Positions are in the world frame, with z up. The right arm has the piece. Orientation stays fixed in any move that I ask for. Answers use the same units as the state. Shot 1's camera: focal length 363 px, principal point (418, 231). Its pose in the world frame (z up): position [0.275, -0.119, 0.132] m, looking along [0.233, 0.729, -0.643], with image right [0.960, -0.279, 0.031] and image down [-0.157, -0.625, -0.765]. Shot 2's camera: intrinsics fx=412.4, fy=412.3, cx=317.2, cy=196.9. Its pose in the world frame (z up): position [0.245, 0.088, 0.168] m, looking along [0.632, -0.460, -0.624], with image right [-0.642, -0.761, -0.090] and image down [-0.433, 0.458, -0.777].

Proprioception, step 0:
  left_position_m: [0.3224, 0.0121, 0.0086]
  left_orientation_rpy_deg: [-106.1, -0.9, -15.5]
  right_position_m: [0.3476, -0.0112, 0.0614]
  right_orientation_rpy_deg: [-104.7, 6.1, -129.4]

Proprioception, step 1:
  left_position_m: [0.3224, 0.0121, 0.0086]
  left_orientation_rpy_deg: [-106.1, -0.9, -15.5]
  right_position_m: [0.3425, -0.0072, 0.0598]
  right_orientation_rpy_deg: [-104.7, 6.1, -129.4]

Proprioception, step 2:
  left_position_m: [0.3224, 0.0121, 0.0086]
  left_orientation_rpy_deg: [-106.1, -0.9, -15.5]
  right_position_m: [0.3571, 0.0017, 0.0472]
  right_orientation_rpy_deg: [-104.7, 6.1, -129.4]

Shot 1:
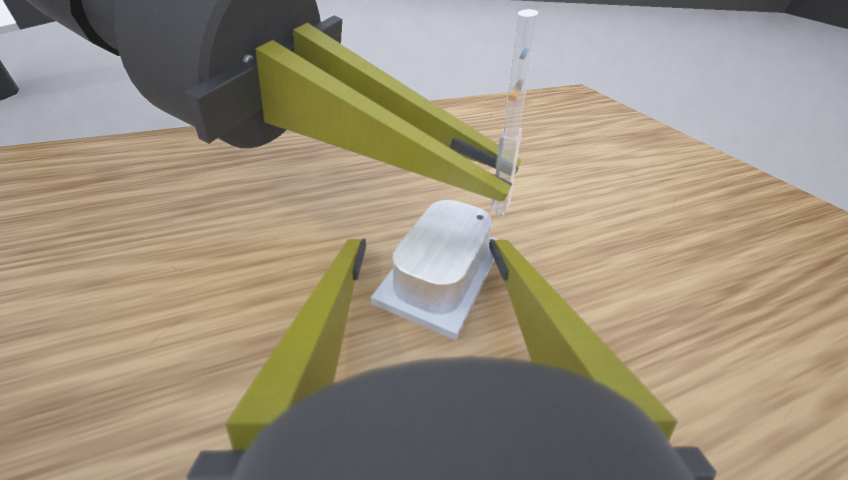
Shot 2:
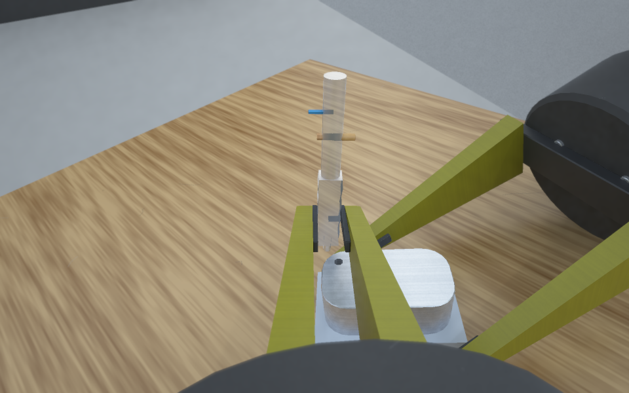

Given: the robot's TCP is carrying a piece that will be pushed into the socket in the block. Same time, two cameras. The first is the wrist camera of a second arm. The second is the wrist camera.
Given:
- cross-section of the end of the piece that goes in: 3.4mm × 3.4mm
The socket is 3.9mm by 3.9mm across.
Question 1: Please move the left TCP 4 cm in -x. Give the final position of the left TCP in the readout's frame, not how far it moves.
[0.2824, 0.0121, 0.0086]
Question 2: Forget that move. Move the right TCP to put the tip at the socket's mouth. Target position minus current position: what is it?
[-0.0097, 0.0013, -0.0004]
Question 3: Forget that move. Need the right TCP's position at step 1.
[0.3425, -0.0072, 0.0598]
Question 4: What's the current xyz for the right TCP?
[0.3571, 0.0017, 0.0472]
